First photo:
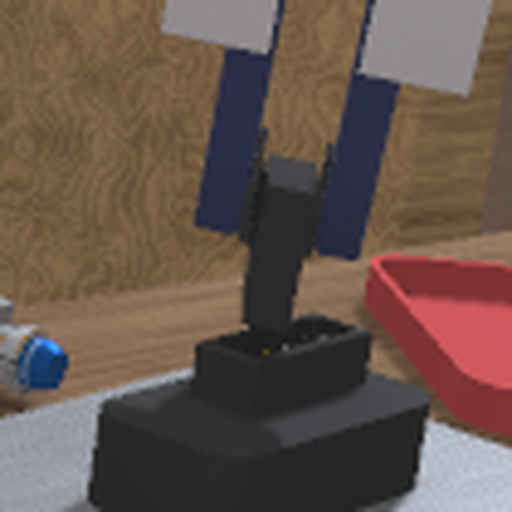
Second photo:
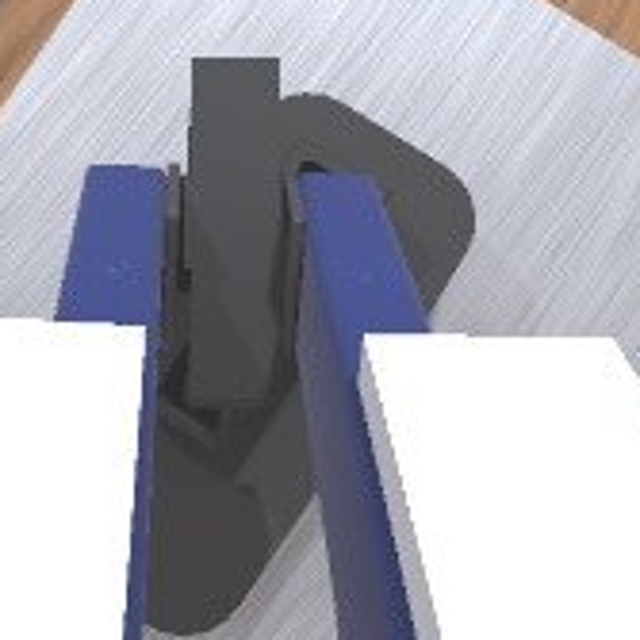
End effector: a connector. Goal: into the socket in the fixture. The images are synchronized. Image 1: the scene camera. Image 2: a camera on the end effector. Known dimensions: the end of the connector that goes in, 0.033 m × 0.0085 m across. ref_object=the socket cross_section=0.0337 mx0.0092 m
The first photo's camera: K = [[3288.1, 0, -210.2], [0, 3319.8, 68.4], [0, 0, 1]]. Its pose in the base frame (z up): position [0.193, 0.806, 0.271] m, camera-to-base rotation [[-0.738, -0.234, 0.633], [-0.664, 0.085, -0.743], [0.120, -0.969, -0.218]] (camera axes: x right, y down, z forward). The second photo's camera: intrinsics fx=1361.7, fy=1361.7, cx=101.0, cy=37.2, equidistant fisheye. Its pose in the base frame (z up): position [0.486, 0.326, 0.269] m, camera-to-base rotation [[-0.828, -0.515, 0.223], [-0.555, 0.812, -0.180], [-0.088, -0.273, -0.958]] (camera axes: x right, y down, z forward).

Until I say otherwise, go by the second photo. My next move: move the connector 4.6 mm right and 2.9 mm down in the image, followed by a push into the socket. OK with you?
No. Swing the connector's top 3° left and 4° down in the image, pivoting on its lower end. Twist it 33° clockwise, as seen from its top. Then make that move, and slide it straight in.
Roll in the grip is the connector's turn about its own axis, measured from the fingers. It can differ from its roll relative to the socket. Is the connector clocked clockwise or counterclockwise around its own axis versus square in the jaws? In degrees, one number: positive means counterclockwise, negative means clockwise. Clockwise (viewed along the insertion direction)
2
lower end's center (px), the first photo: [264, 310]
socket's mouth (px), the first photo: [287, 336]
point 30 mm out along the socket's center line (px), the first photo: [313, 174]
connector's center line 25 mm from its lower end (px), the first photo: [292, 175]
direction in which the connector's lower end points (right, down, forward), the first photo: [-0.18, 0.97, 0.16]
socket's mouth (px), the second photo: [262, 294]
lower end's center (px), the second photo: [223, 267]
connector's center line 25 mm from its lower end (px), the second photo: [237, 223]
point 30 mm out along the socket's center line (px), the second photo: [271, 267]
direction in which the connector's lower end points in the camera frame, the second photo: [0.03, 0.34, 0.94]
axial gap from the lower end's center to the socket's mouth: 3.2 mm
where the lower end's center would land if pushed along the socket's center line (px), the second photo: [223, 270]
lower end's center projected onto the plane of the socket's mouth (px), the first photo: [261, 327]
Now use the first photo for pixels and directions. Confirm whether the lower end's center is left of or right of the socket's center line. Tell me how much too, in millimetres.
left, 4.7 mm
